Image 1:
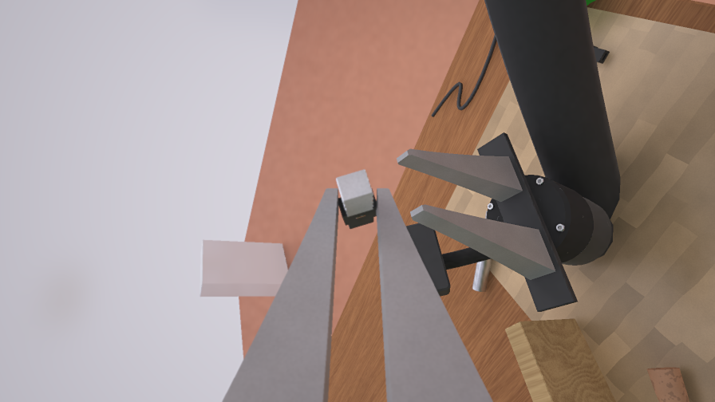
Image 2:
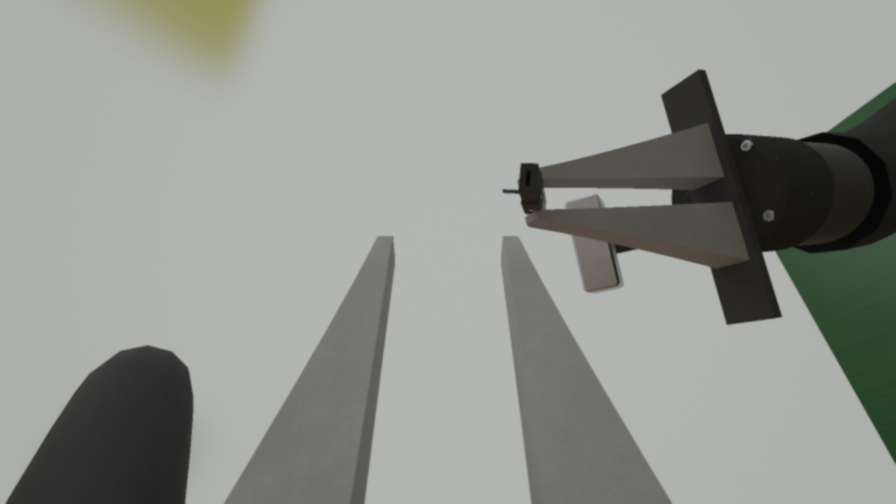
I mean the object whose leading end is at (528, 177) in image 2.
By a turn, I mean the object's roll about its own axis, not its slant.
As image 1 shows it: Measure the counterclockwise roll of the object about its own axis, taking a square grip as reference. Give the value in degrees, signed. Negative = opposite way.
17
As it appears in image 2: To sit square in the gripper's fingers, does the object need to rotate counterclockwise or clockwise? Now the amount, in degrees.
counterclockwise, 17°
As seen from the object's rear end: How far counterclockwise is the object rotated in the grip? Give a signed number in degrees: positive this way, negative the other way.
17
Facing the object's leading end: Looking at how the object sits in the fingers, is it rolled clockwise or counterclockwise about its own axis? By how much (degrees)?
clockwise, 17°
